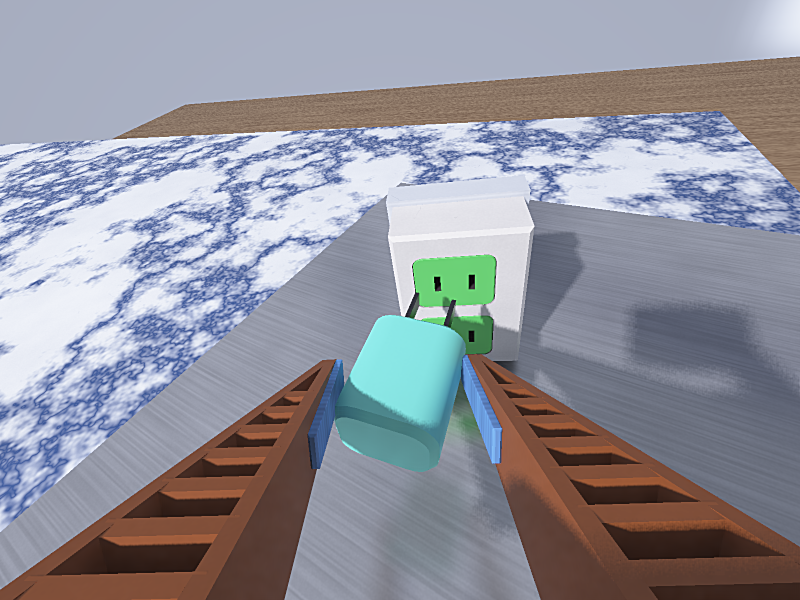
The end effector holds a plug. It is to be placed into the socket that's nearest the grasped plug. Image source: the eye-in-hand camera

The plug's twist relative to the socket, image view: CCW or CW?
CW

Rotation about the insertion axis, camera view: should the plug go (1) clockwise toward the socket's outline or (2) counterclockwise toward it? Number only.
2

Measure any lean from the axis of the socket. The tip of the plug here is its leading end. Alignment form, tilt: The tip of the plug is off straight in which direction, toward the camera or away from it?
The tip is off straight by 2° toward the camera.

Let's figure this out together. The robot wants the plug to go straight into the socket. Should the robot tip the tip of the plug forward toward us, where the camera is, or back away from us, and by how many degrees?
Back away from us, 2 degrees.

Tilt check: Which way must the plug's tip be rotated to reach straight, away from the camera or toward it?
The tip must be rotated 2° away from the camera.

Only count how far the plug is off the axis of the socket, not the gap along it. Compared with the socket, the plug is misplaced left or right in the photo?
Left

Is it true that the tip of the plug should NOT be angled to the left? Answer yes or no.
no

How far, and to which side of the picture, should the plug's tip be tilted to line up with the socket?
15° to the left

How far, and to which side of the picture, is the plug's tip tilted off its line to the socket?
15° to the right

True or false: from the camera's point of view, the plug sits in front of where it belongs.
True
